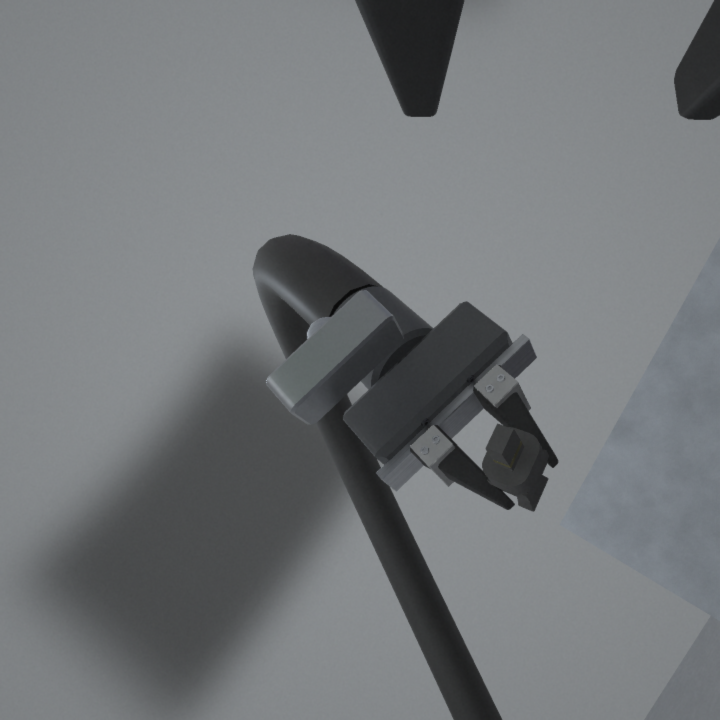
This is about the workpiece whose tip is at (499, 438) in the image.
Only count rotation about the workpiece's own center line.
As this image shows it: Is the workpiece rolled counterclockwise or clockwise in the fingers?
Counterclockwise
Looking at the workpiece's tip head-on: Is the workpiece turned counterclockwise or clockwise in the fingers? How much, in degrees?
Counterclockwise, 22°
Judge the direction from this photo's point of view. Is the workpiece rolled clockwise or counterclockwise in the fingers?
Counterclockwise
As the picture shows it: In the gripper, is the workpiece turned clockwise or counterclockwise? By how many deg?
Counterclockwise, 22°
